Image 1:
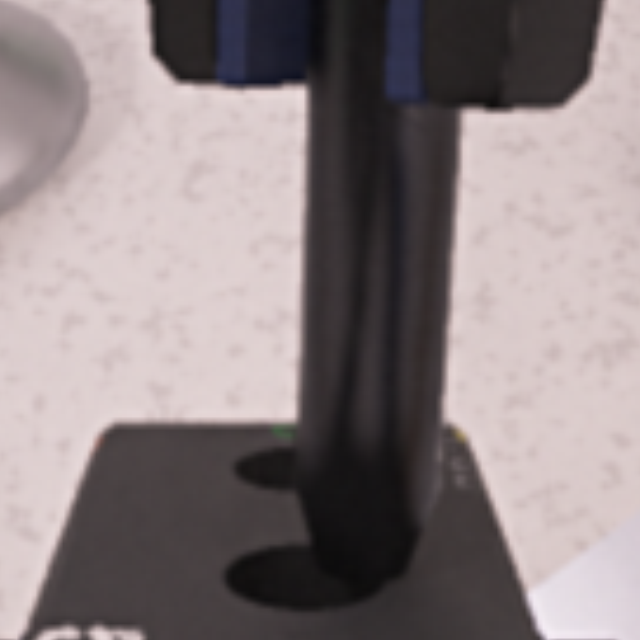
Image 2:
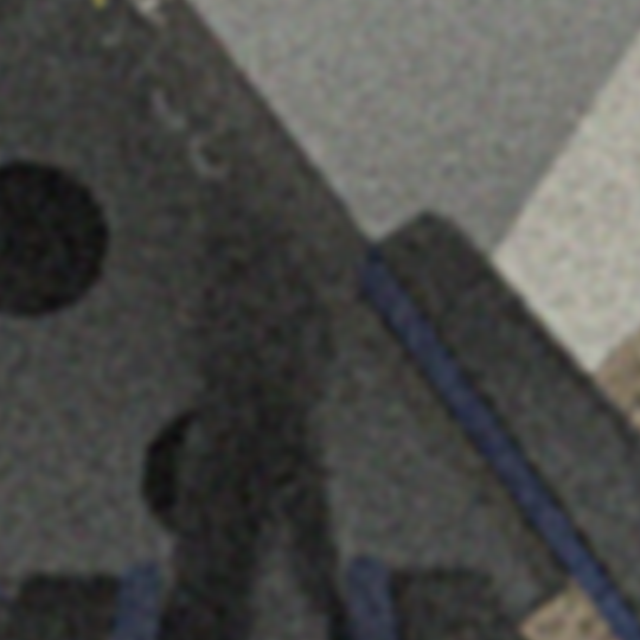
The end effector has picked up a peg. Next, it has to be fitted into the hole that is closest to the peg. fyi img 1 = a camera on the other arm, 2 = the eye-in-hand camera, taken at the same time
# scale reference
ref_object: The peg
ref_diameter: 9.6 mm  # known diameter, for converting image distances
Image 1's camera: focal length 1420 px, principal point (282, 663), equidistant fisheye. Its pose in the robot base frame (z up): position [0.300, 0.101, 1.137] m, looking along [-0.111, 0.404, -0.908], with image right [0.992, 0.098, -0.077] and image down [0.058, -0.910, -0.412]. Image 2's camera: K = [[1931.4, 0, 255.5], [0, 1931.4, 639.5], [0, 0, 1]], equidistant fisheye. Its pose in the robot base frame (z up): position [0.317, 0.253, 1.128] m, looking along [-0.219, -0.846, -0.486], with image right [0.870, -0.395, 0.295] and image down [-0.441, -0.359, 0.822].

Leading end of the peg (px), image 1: (361, 565)
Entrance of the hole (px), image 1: (305, 575)
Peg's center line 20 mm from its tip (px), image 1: (377, 273)
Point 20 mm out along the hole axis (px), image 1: (307, 281)
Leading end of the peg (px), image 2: (253, 436)
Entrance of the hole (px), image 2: (218, 479)
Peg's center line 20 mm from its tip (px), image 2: (254, 540)
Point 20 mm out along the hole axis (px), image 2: (208, 595)
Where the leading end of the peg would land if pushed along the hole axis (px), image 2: (253, 435)
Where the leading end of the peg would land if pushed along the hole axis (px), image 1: (361, 568)

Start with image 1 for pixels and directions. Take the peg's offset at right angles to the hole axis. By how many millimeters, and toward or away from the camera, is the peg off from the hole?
1.3 mm away from the camera.

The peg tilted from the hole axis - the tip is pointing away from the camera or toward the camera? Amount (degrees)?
0 degrees

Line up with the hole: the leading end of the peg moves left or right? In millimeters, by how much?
3.8 mm left

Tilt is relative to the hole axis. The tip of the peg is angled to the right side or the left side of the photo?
It is angled to the left side.

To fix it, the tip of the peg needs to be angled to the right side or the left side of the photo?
It needs to be angled to the right side.
